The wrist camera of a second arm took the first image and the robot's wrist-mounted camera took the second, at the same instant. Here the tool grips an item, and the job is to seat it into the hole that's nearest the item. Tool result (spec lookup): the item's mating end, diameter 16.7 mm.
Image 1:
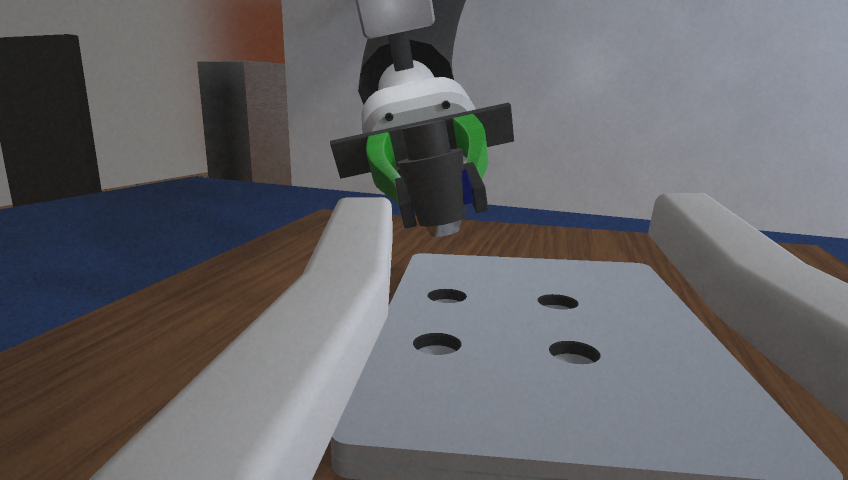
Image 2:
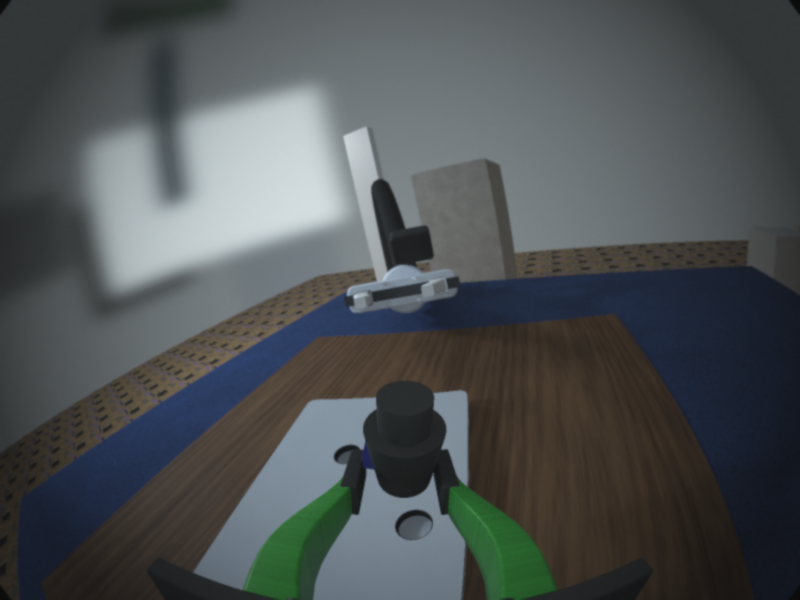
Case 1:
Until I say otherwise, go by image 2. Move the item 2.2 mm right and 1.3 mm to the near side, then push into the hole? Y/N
No. That move goes the wrong way. Swing the item's upper end 11° left and 6° to the far side, pivoting on its leading end. Shift the item 2.2 mm left and 1.3 mm to the near side. Then slide it straight in.
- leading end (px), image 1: (445, 232)
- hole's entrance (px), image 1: (447, 295)
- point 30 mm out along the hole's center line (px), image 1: (448, 237)
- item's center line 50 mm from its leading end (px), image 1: (423, 127)
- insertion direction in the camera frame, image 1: [-0.01, 0.96, 0.27]
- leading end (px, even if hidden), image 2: (403, 485)
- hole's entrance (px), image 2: (413, 524)
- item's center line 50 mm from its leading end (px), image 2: (405, 400)
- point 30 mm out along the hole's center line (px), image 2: (401, 492)
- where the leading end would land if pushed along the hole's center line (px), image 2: (417, 521)
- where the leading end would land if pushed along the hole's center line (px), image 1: (443, 297)
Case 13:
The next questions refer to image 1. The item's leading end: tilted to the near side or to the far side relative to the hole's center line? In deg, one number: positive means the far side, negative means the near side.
-1
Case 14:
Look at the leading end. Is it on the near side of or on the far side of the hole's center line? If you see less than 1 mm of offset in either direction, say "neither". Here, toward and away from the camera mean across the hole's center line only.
near side
